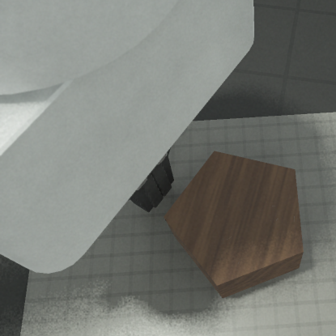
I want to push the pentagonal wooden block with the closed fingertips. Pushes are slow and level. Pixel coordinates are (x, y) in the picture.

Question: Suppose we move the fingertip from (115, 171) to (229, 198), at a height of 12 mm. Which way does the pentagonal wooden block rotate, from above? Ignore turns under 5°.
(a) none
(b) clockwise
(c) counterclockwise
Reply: b
